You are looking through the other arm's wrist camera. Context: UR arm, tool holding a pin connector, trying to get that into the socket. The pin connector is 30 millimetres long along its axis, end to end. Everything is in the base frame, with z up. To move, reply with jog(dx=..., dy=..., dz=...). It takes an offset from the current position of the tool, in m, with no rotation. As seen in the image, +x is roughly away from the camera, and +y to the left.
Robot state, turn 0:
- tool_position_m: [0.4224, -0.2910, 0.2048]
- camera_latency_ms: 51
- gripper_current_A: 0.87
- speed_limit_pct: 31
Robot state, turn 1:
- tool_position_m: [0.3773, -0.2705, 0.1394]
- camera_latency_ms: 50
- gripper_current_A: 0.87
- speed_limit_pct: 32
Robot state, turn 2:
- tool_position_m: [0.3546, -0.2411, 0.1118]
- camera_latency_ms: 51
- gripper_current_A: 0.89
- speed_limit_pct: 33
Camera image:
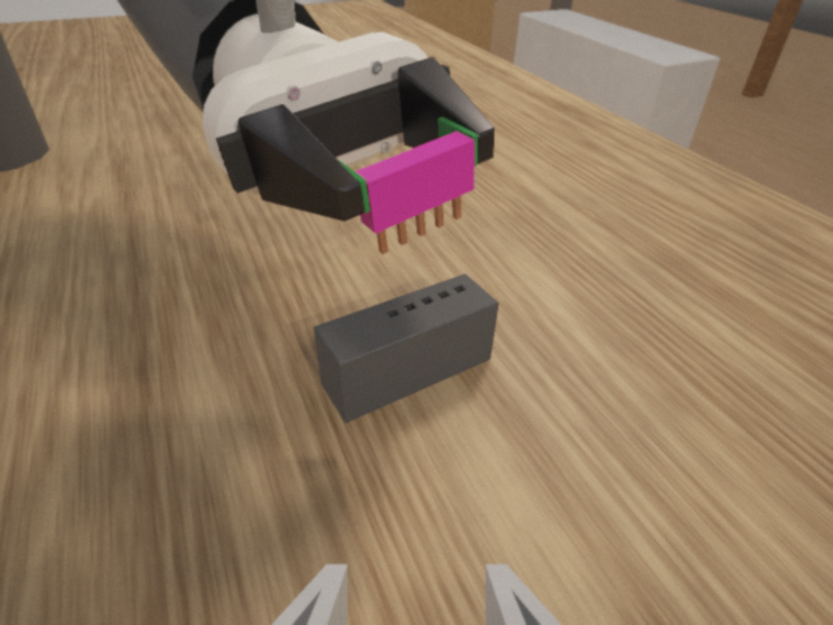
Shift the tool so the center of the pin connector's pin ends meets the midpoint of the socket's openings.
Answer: jog(dx=0.0064, dy=-0.0023, dz=-0.0346)

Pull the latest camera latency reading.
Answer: 51 ms
